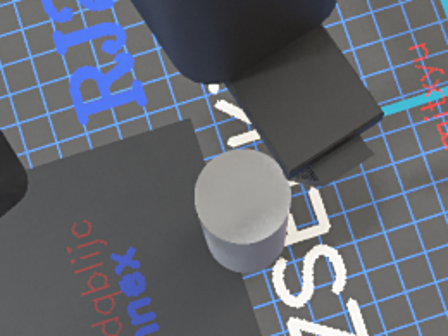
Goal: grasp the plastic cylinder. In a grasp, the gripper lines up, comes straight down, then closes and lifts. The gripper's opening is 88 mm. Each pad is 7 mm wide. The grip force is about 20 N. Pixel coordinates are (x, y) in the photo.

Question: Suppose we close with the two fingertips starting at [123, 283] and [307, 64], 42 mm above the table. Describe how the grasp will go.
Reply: A finger catches its edge, and pushes it aside.
